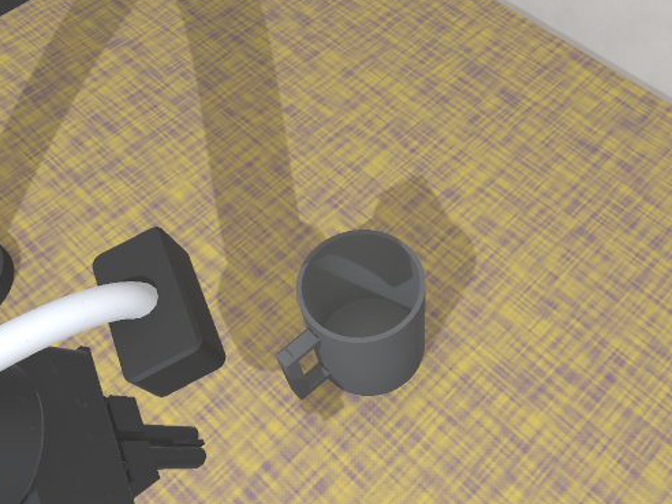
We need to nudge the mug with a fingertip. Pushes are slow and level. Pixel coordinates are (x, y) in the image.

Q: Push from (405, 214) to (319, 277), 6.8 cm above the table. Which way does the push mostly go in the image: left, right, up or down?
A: left

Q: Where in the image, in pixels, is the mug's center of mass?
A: (360, 326)

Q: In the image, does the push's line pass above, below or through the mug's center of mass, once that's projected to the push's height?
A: Above it

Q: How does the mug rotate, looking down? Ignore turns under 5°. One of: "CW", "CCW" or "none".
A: CCW
